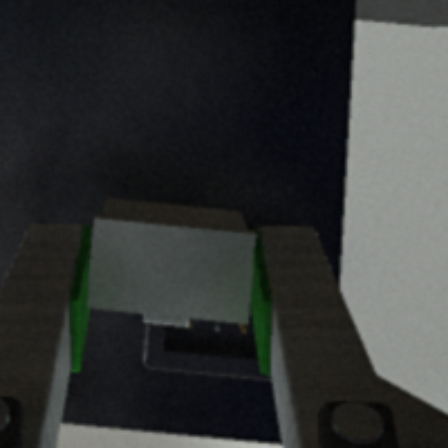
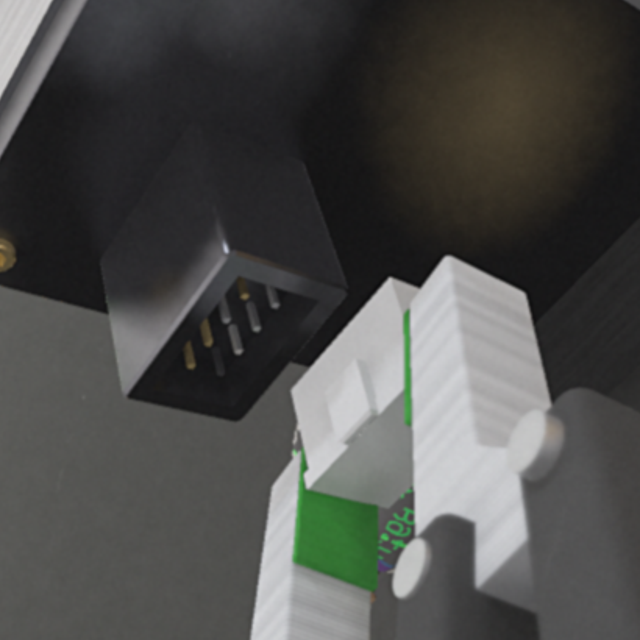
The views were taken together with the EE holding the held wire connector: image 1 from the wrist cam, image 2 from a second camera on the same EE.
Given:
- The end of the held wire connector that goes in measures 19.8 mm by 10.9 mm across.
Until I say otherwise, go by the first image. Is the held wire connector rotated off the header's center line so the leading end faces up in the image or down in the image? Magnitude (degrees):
Up, 3 deg

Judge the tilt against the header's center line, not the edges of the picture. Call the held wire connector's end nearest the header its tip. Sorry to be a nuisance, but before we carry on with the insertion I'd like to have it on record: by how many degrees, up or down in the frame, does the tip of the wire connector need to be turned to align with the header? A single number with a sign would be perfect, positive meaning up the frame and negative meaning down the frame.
-3°

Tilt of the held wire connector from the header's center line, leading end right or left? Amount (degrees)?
0 deg

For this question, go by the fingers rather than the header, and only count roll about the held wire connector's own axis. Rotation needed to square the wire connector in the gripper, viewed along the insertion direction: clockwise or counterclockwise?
Counterclockwise

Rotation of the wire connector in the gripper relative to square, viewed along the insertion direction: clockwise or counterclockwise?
Clockwise

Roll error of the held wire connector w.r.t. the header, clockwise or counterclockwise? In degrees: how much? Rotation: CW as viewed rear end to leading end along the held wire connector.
0 deg

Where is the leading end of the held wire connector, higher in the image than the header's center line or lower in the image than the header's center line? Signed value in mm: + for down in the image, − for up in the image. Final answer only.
-12

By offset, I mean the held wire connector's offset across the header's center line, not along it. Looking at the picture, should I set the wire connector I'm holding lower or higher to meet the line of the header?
lower
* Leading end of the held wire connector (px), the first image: (169, 242)
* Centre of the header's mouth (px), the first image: (232, 318)
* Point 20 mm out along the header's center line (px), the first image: (244, 364)
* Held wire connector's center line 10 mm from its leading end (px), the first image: (170, 261)
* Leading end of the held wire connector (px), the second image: (376, 347)
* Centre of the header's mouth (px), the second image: (235, 345)
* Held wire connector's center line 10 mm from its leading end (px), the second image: (395, 413)
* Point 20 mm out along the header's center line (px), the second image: (270, 482)
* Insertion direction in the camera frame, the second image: [-0.27, -0.74, 0.62]
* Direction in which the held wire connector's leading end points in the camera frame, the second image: [-0.23, -0.73, 0.64]
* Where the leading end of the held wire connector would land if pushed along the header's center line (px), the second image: (362, 309)
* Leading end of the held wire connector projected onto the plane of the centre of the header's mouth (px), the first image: (169, 233)
